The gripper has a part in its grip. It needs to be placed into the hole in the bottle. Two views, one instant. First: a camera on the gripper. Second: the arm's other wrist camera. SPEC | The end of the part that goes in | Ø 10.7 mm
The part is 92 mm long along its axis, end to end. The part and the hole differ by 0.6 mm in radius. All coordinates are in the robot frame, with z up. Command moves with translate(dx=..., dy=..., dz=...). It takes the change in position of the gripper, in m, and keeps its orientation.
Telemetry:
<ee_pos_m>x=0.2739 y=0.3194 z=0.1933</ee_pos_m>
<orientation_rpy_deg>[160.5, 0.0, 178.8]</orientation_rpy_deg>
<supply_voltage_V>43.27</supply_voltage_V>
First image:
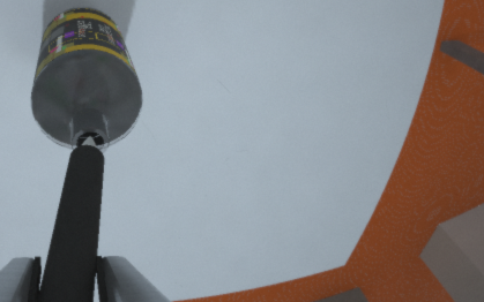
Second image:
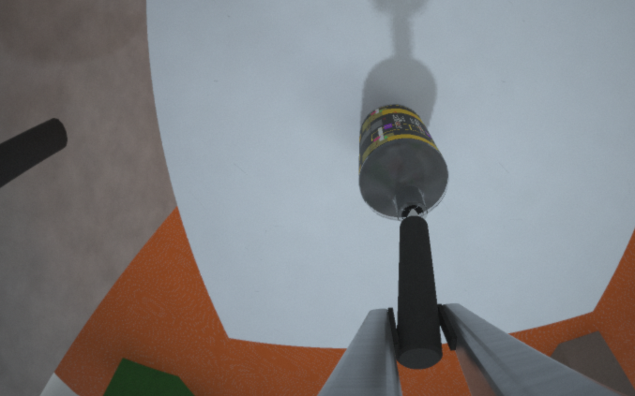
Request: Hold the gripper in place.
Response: translate(dx=0.0000, dy=0.0000, dz=0.0000)

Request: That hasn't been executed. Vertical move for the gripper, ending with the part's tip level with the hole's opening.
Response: translate(dx=0.0000, dy=0.0000, dz=-0.0014)

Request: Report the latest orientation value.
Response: [160.5, 0.0, 178.8]
